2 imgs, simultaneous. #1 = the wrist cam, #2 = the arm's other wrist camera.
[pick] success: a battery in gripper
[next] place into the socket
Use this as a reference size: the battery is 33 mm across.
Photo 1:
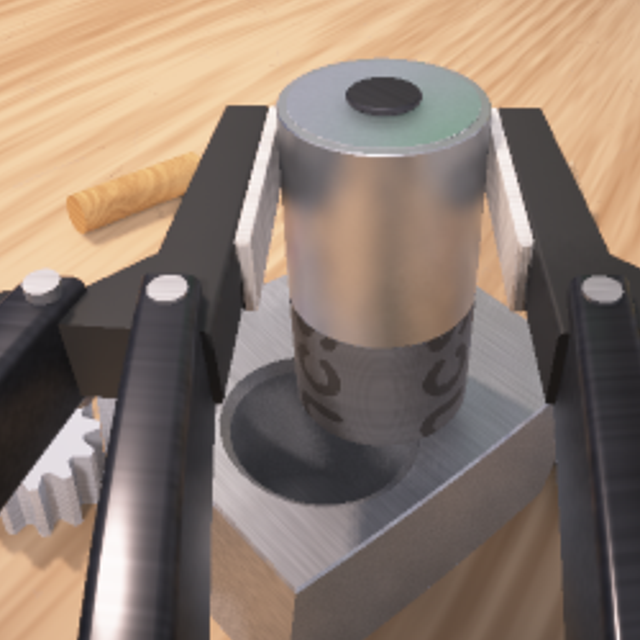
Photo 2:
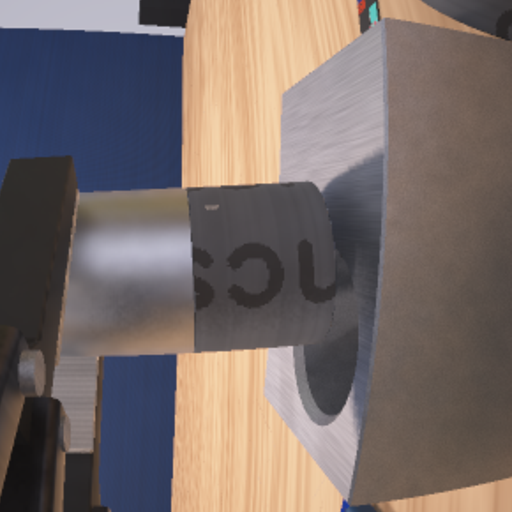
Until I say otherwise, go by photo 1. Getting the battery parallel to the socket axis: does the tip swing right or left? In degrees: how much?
left, 7 degrees
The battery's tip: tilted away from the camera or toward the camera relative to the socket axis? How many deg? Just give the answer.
away, 1 degree
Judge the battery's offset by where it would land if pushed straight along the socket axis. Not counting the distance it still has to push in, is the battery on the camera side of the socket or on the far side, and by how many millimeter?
On the far side, 11 mm.
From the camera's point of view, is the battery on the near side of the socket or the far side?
The far side.
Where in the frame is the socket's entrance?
(320, 426)
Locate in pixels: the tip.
(381, 382)
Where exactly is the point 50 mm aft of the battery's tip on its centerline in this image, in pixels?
(383, 162)
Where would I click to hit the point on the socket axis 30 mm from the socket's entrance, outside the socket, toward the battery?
(335, 307)
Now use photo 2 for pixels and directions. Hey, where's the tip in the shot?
(313, 262)
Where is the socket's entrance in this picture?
(321, 335)
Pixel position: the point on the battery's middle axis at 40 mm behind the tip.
(115, 273)
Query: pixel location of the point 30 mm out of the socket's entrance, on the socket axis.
(177, 333)
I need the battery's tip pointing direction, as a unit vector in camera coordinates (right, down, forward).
[1.00, -0.05, -0.05]
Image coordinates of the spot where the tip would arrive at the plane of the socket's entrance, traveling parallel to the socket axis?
(327, 262)
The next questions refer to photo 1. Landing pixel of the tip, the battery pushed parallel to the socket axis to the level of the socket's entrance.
(379, 392)
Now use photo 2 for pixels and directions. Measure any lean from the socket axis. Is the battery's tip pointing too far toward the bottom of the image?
No
